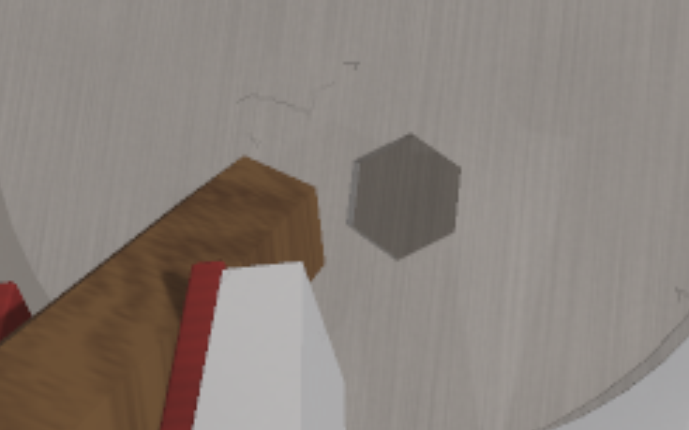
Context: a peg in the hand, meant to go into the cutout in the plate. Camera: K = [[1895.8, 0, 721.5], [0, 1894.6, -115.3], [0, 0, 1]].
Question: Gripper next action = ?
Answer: Tilt the peg's tail end 3.8° to the left and 17.0° toward the top of the picture, pivoting on its tip. Turn it 9.3° clockwise, as seen from its tail end. Shift the peg 1 mm to the right and 7 mm toward the top of the picture. Then push it straight in.
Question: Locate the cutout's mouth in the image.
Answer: [403, 196]
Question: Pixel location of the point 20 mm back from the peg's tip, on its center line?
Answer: [192, 290]
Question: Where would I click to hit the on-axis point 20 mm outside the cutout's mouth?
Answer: [360, 181]
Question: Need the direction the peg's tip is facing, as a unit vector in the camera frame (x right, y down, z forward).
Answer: [0.00, -0.06, 1.00]
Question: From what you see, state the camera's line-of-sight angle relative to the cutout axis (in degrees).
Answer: 14.2
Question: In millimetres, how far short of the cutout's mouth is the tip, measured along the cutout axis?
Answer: Hard to tell when looking along the axis: about 43 to 67 mm. A side view would settle it.
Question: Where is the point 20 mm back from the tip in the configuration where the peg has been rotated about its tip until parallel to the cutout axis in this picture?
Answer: [177, 215]
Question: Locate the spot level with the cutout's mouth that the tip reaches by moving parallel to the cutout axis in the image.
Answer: [394, 257]
